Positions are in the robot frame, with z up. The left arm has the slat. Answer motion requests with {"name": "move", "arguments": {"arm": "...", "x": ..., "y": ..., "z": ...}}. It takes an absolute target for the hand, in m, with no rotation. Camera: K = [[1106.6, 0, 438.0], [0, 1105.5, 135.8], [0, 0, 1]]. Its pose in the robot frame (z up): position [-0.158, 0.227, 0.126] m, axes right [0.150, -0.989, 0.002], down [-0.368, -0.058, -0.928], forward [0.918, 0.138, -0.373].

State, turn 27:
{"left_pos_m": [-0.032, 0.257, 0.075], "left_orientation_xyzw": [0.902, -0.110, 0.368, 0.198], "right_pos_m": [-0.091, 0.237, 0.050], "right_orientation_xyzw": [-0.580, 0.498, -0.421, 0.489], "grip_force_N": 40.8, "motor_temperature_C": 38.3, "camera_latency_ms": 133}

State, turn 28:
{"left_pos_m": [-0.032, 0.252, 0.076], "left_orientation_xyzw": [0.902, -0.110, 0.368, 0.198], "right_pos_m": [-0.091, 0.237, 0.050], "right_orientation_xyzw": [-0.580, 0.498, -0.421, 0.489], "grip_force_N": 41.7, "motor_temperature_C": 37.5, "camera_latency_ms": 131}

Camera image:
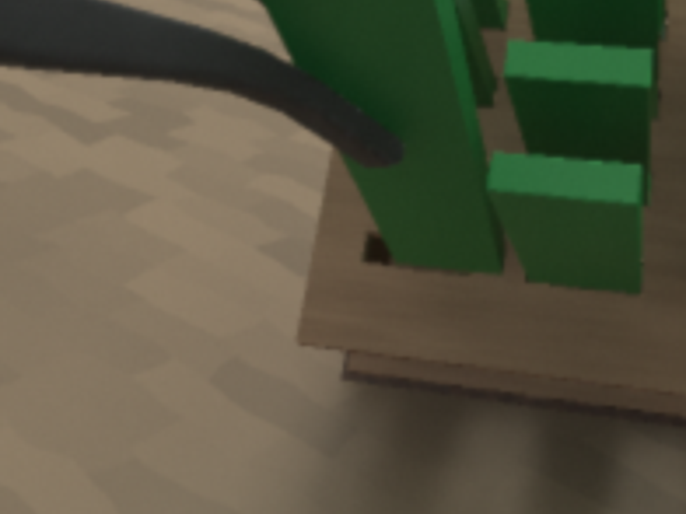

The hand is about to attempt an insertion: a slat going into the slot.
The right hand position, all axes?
[-0.091, 0.237, 0.050]
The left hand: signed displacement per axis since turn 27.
[0.000, -0.005, 0.001]
